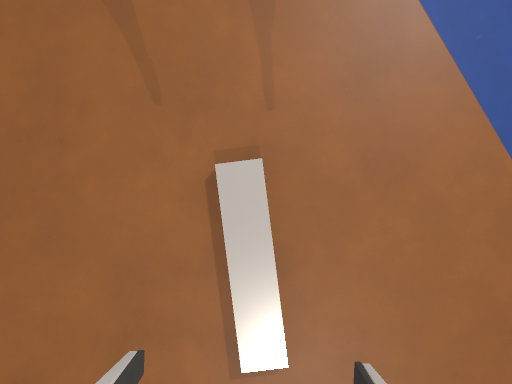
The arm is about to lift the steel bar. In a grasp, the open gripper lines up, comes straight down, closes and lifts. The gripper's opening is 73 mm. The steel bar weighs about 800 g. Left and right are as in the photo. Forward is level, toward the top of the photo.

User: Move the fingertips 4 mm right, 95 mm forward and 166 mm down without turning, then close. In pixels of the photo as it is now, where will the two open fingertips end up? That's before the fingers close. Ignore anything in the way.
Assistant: (214, 145) and (304, 149)

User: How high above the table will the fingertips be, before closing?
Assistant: 6 mm

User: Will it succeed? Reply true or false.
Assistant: false
